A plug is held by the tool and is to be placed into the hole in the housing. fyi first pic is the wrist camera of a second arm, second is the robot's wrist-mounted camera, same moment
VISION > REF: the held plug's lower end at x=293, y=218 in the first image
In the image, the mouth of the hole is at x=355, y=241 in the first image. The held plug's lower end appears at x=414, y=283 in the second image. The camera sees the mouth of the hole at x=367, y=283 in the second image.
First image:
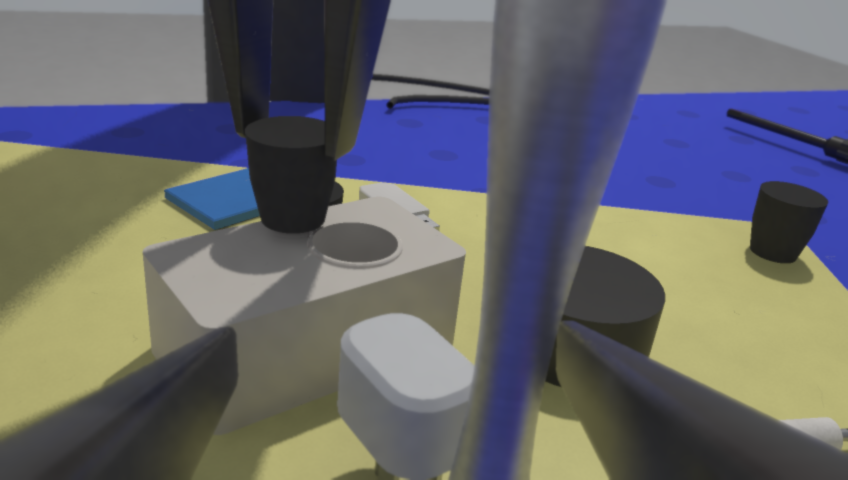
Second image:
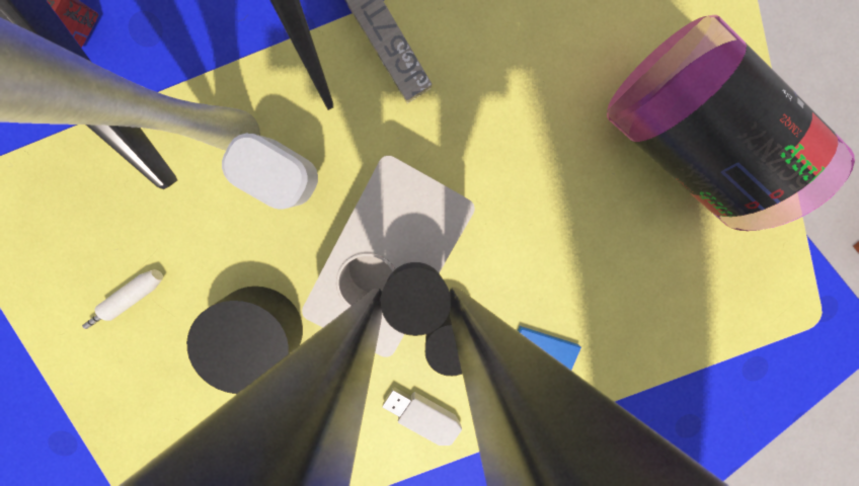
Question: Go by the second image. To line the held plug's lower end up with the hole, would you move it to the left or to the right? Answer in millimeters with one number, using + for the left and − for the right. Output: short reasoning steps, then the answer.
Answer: Leading end at x=414, y=283, hole at x=367, y=283
Gap along the axis ≈ 1.6 mm
Pushed straight in, it lands at x=414, y=282
Its miss has a component of 46.1 px to the right
Scale that way ≈ 2.21 px/mm
Offset = 46.1 / 2.21 = 20.9 mm
Answer: 20.9
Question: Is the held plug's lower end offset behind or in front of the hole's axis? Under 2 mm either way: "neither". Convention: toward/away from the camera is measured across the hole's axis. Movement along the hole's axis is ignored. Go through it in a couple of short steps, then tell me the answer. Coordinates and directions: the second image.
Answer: The second image: leading end at x=414, y=283, hole at x=367, y=283
The first image: leading end at x=293, y=218, hole at x=355, y=241
Let g be the gap along the axis, d the offset away from the second image's camera, and s the offset to the right in the second image
s ≈ 20.8 mm
In the second image it looks -8.4 mm out along the axis: 0.3 g + 0.94 d - 0.19 s = -8.4
In the first image it looks 5.8 mm out along the axis: 0.88 g + 0.36 d + 0.3 s = 5.8
Solving: g = 1.7 mm, d = -5.3 mm
Answer: In front
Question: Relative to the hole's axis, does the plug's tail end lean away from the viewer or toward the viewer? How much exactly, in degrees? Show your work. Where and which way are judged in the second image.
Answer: If it were straight, the plug would be seen about 16° from end-on
It's seen about 15° from end-on
Its tail end leans 16 - 15 = 1° toward the viewer, so its leading end points away from the viewer
Answer: Toward, 1 degree
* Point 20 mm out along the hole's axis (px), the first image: x=359, y=179
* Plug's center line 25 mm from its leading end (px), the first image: x=292, y=141
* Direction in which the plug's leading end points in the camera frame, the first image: [-0.08, 0.88, 0.47]
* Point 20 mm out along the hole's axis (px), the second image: x=361, y=297
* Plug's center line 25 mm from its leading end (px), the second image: x=415, y=299
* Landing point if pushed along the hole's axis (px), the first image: x=293, y=223
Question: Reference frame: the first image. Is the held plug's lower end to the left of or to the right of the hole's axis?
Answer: Left
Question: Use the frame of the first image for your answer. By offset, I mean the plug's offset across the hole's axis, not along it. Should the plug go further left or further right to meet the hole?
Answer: right
